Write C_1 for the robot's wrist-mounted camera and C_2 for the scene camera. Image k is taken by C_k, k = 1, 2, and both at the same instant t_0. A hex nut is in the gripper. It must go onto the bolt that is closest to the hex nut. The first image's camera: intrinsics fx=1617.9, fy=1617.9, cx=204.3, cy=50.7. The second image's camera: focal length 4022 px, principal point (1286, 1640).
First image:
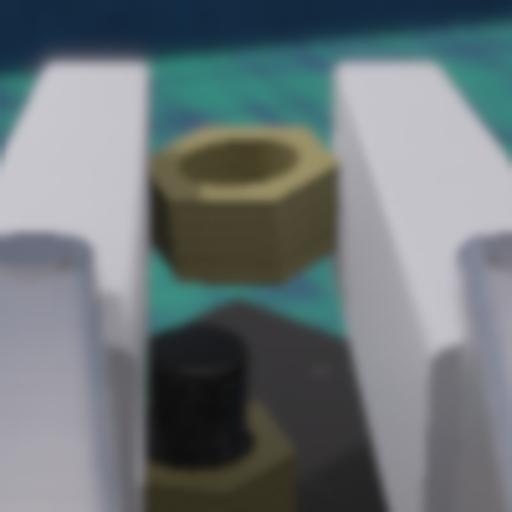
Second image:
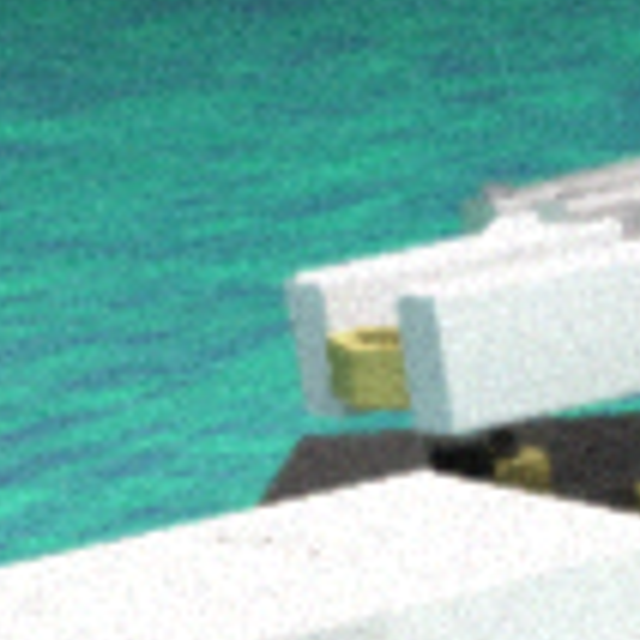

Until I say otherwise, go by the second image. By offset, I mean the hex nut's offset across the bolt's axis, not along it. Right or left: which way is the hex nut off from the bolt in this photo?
It's off to the left.
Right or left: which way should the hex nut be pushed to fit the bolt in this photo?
It should be pushed to the right.
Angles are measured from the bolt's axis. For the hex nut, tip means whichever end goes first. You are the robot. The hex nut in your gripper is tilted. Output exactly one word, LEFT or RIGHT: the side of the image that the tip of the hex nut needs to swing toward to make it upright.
RIGHT
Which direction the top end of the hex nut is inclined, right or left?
It is inclined to the right.
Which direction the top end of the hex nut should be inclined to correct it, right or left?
It should be inclined to the left.
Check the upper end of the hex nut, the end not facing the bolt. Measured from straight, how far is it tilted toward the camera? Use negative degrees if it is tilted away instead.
3°
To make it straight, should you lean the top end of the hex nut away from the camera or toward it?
away
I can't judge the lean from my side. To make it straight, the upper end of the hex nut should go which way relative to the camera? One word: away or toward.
away
